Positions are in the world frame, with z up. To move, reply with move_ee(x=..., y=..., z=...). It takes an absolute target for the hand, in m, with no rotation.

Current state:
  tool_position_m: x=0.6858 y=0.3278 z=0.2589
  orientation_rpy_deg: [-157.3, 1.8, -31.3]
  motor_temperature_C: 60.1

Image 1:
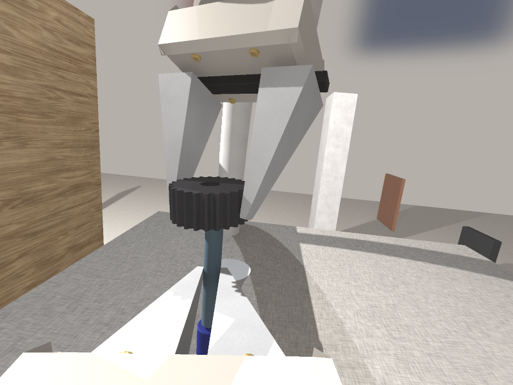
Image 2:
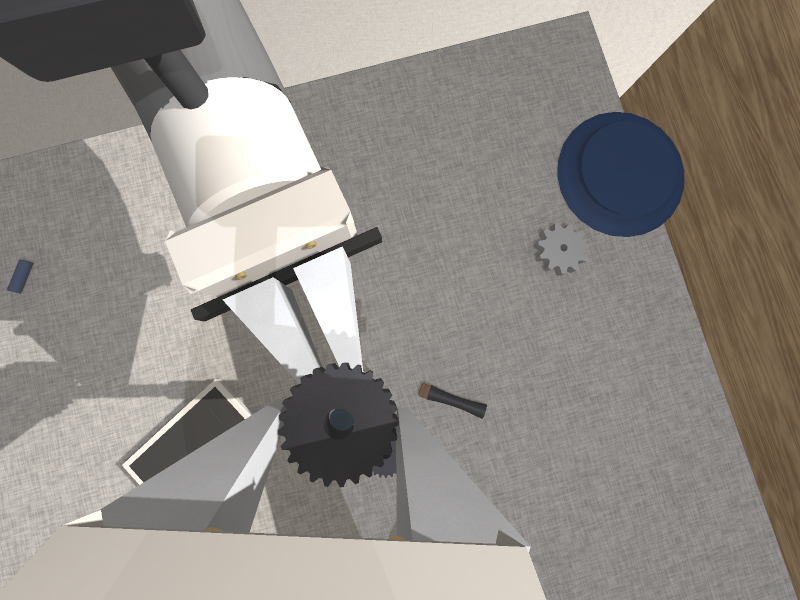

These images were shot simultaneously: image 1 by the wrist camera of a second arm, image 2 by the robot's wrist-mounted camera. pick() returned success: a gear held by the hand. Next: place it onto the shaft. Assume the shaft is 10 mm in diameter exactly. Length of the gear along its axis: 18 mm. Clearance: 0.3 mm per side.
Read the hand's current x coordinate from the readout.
0.6858
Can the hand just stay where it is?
move_ee(x=0.6858, y=0.3278, z=0.2589)
